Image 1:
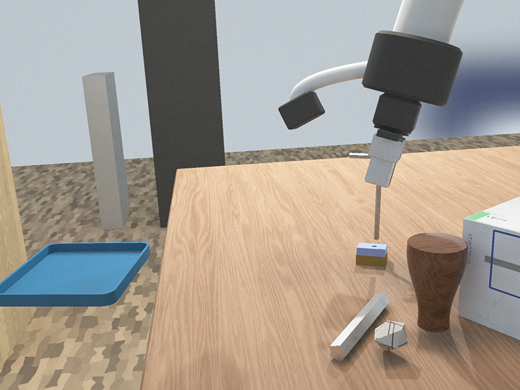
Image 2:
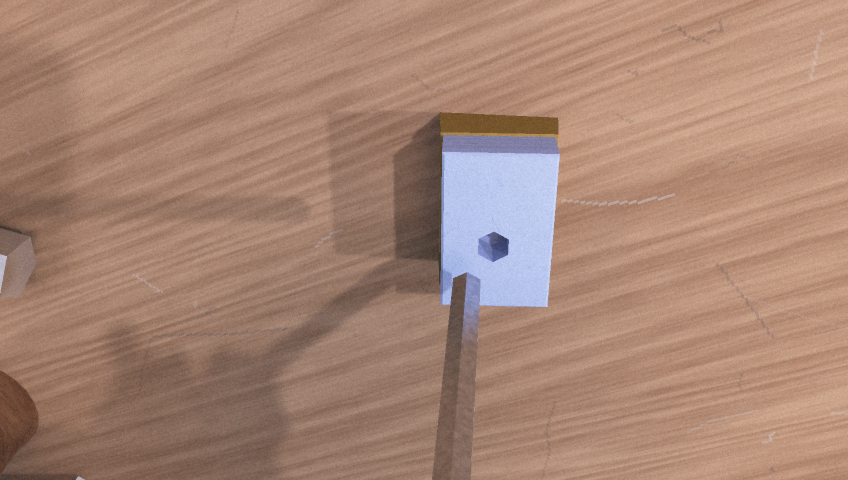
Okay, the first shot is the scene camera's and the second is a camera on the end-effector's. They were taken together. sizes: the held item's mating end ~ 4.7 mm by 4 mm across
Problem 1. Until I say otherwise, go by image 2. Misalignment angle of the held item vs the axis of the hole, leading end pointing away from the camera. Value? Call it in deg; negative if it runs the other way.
-1
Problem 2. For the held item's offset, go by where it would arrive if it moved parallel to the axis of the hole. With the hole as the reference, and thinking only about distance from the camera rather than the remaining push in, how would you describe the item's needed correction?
Closer to the camera
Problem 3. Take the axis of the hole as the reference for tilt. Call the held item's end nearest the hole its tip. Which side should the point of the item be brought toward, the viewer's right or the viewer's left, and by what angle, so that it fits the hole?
The viewer's left, 2°
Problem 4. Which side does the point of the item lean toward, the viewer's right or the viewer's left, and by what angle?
The viewer's right, 2°
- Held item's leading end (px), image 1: (376, 239)
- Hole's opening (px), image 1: (374, 246)
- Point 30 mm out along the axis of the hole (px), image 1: (375, 215)
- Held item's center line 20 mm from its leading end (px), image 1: (377, 218)
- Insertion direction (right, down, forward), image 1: [0.02, 0.98, 0.19]
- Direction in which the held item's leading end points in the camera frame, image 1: [0.01, 0.97, 0.24]
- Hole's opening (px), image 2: (493, 247)
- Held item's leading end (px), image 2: (466, 284)
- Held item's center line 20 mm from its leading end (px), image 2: (460, 368)
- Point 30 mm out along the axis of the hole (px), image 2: (499, 362)
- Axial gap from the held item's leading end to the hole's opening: 8 mm
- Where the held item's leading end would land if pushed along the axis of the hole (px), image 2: (466, 258)
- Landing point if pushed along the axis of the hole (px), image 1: (376, 247)
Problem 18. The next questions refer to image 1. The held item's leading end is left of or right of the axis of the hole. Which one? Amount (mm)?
2 mm right
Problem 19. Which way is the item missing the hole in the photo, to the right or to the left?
It's missing it to the right.
